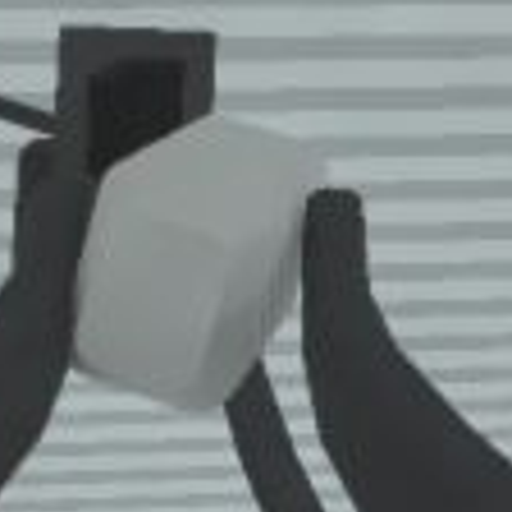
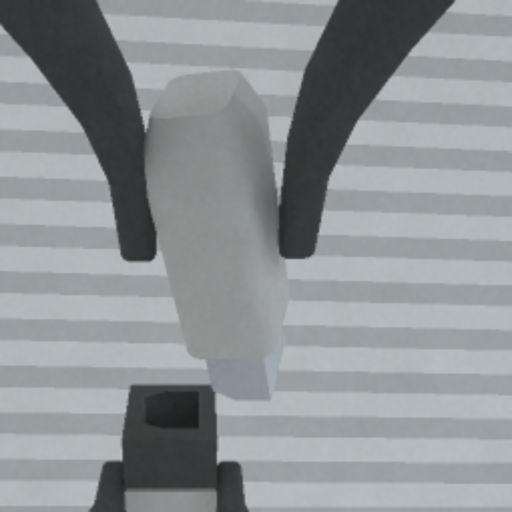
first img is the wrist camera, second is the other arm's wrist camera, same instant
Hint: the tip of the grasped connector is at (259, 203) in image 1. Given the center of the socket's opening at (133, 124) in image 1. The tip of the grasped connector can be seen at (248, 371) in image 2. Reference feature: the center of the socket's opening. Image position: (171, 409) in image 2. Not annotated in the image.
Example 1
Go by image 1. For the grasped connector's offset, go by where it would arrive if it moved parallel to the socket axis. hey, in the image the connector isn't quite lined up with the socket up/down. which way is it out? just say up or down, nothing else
down
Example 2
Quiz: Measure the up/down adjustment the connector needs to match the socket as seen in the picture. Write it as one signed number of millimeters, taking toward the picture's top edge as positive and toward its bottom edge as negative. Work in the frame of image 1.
+11 mm
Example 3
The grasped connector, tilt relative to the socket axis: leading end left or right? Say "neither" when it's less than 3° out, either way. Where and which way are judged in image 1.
right
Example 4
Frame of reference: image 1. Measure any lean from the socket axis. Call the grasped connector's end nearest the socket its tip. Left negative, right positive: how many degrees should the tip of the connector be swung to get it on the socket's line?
-12°
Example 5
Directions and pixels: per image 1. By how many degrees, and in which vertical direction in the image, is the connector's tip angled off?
14° up
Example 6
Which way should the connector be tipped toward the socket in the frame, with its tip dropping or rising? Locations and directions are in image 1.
dropping
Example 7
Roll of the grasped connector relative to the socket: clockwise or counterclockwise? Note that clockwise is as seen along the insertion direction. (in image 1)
clockwise
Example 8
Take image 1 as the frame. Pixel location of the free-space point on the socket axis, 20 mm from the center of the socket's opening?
(125, 102)
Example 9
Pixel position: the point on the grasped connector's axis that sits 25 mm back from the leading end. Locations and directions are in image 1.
(215, 242)
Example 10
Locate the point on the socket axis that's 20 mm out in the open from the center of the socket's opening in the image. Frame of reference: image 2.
(169, 321)
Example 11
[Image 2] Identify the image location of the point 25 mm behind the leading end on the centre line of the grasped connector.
(227, 259)
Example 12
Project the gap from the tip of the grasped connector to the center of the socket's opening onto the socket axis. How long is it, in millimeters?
14 mm
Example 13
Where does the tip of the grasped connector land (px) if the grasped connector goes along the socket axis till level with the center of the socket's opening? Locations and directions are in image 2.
(245, 433)
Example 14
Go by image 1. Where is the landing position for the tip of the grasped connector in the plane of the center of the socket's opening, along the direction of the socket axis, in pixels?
(256, 212)
